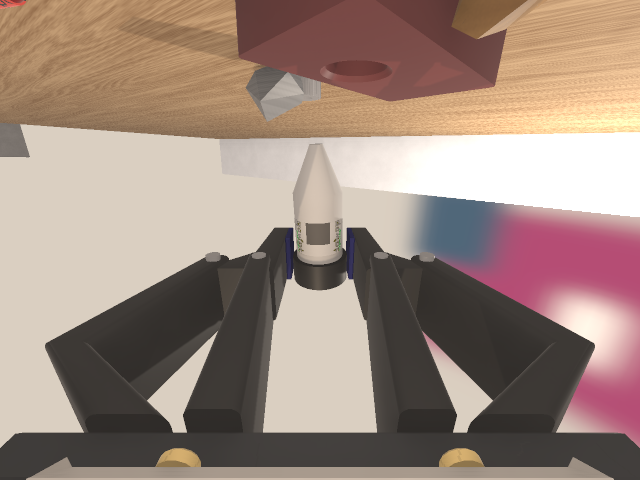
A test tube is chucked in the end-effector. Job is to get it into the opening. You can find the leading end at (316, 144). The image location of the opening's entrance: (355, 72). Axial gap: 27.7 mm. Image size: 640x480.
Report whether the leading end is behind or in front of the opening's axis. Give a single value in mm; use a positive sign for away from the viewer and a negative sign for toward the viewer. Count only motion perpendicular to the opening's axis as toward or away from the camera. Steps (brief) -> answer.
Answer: Leading end at (316, 144), opening at (355, 72)
Gap along the axis ≈ 27.7 mm
Pushed straight in, it lands at (317, 64)
Its miss has a component of 7.5 px toward the viewer
Scale that way ≈ 0.83 px/mm
Offset = 7.5 / 0.83 = 9.0 mm
Answer: -9.0
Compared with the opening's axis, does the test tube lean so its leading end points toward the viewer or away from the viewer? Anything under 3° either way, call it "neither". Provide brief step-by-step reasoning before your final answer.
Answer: If it were straight, the test tube would be seen about 88° from end-on
It's seen about 93° from end-on
Its tail end leans 93 - 88 = 5° away from the viewer, so its leading end points toward the viewer
Answer: Toward
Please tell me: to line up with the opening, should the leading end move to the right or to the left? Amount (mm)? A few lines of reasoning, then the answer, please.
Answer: Leading end at (316, 144), opening at (355, 72)
Gap along the axis ≈ 27.7 mm
Pushed straight in, it lands at (317, 64)
Its miss has a component of 38.1 px to the left
Scale that way ≈ 2.59 px/mm
Offset = 38.1 / 2.59 = 14.7 mm
Answer: Right, 14.7 mm
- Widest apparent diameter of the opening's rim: 62 px
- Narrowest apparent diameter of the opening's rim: 19 px
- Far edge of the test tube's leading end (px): (316, 143)
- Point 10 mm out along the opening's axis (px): (353, 100)
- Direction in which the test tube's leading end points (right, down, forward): [-0.03, -0.92, -0.40]
